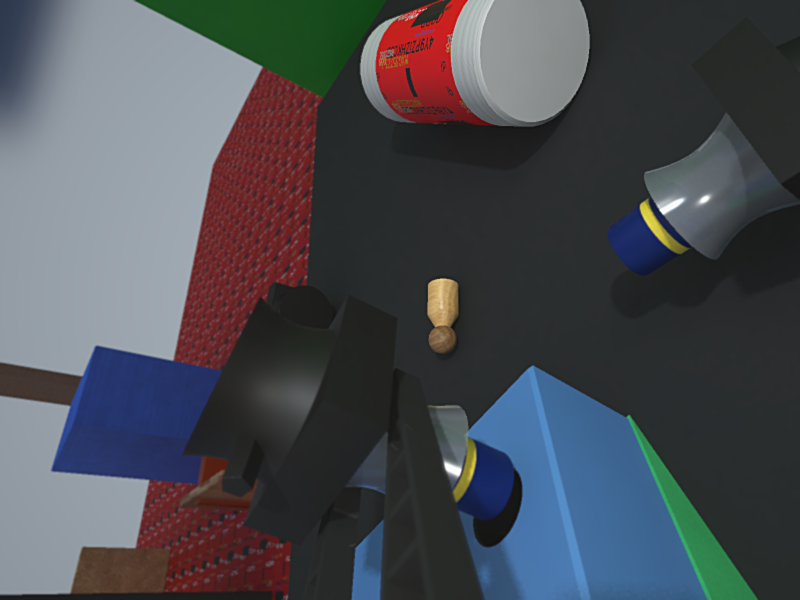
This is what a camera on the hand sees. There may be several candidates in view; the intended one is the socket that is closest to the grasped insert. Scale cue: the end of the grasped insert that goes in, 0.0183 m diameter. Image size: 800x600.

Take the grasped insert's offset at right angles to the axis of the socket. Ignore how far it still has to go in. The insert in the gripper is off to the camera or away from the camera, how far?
To the camera, 2.9 mm.

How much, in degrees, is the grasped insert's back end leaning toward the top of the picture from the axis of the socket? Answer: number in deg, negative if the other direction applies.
-3

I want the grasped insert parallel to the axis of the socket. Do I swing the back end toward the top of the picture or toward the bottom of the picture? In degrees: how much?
3 degrees up

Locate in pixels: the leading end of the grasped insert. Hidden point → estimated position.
(494, 486)

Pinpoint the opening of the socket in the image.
(496, 505)

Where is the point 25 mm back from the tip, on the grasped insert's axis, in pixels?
(413, 452)

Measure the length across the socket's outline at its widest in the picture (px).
79

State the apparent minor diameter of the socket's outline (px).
41

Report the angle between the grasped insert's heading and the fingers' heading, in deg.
90

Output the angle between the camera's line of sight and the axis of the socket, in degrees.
59

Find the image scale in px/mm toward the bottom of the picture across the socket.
3.8

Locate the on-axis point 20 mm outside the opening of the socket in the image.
(435, 475)

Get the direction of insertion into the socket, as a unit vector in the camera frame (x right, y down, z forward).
[0.85, 0.47, 0.21]

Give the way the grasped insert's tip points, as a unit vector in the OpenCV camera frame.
[0.88, 0.43, 0.22]

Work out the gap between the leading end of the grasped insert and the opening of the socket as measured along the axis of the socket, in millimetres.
4.4
